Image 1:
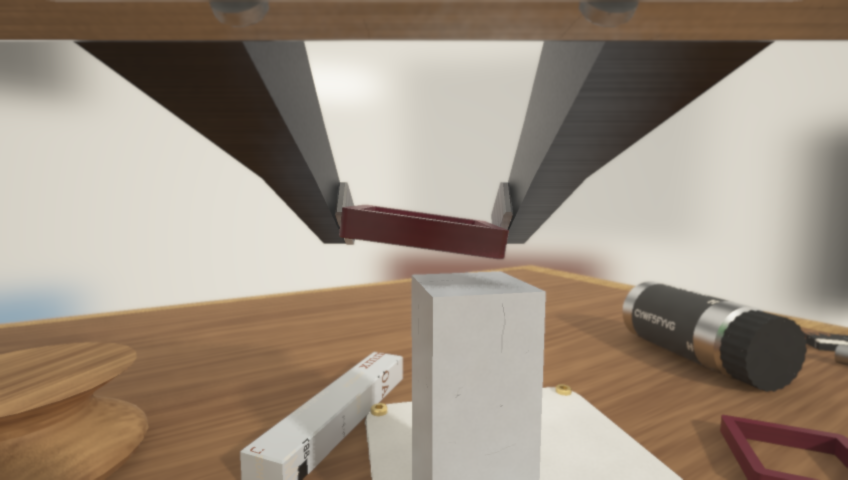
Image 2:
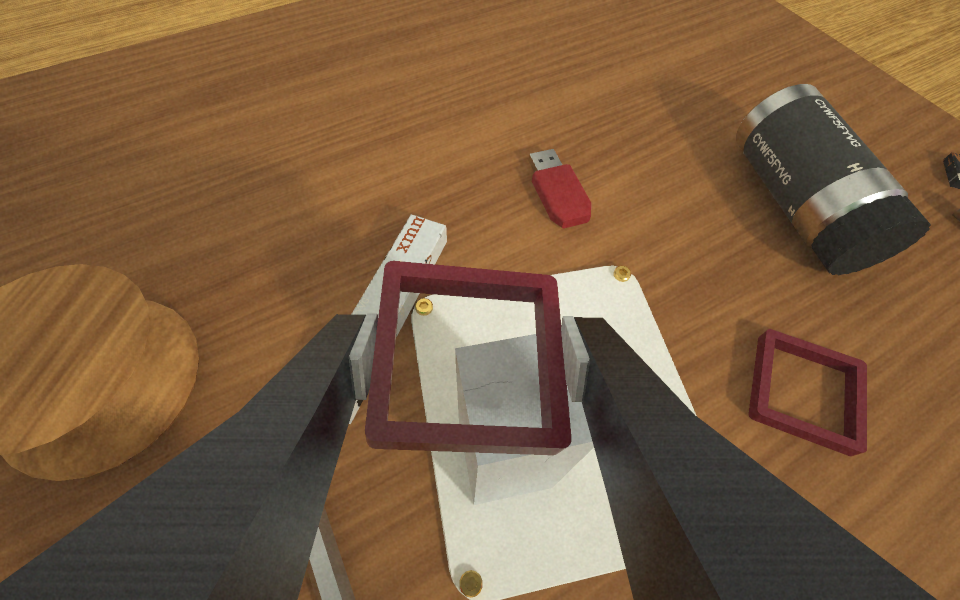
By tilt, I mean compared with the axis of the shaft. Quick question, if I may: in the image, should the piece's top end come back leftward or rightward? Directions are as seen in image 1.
It should come back 8° leftward.
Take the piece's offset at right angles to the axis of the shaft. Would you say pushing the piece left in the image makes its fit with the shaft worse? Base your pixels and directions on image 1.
Yes
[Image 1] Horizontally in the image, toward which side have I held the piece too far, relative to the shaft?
The left.
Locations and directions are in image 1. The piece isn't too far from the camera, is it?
Yes, it is.
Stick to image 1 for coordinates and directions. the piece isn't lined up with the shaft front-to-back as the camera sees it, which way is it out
back, away from the camera
